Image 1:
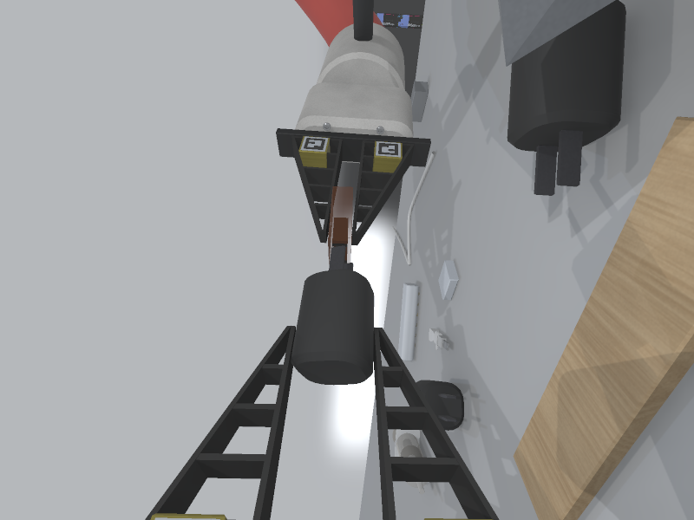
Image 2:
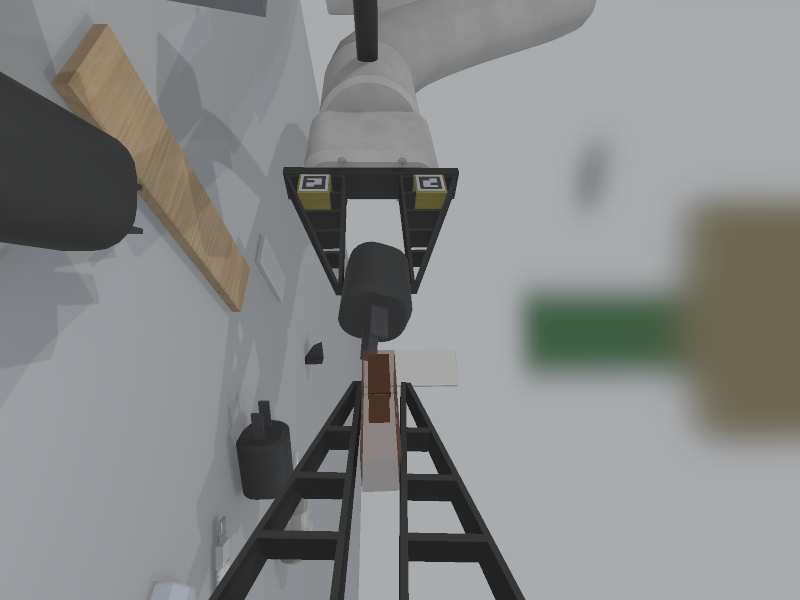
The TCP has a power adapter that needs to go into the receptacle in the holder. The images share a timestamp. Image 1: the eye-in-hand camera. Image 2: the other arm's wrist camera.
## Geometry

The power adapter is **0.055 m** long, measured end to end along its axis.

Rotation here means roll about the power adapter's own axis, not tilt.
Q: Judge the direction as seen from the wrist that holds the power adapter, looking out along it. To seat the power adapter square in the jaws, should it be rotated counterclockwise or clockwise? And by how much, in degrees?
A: Clockwise, 18°
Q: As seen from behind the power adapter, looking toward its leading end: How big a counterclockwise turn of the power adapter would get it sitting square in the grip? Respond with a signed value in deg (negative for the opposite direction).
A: -18
